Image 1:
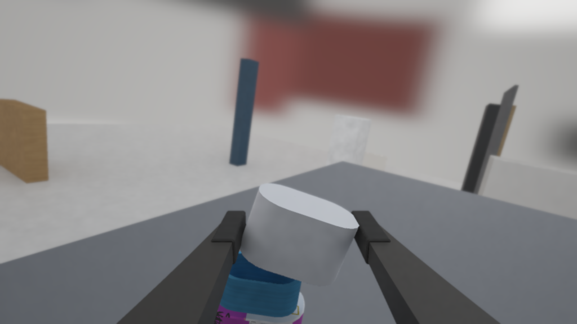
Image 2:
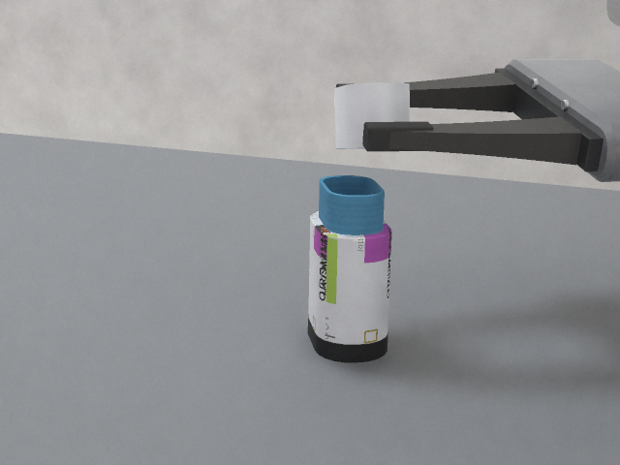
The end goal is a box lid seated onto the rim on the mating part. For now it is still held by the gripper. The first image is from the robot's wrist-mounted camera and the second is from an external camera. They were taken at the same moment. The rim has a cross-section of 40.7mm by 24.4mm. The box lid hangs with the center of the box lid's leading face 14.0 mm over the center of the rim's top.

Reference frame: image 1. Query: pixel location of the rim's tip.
[261, 267]
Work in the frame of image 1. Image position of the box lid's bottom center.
[287, 258]
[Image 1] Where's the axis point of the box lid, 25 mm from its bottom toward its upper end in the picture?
[307, 208]
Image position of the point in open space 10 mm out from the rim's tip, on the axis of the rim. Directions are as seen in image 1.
[264, 249]
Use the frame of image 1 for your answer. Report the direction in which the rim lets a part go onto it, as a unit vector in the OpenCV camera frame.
[-0.15, 0.97, 0.21]
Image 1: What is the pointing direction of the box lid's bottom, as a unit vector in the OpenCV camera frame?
[-0.34, 0.92, 0.20]
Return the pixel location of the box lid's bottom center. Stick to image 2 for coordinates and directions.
[372, 148]
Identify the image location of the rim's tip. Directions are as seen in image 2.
[351, 185]
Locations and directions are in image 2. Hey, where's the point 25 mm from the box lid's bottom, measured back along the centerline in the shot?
[371, 90]
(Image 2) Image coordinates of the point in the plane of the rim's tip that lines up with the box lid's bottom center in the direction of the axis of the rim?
[371, 179]
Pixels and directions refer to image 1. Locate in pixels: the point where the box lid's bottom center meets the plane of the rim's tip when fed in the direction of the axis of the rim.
[283, 285]
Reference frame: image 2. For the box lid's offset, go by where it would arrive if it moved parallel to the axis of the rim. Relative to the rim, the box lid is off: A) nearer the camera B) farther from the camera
B
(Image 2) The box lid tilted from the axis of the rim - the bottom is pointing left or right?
Right
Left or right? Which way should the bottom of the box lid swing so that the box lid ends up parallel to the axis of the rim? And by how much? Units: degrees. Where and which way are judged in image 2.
Left, 3 degrees
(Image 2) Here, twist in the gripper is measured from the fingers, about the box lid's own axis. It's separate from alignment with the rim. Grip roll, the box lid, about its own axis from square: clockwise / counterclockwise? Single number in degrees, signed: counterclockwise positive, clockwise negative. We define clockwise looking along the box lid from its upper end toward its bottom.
0
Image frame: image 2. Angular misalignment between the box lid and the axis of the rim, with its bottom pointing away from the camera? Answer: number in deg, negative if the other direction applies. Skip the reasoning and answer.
-11
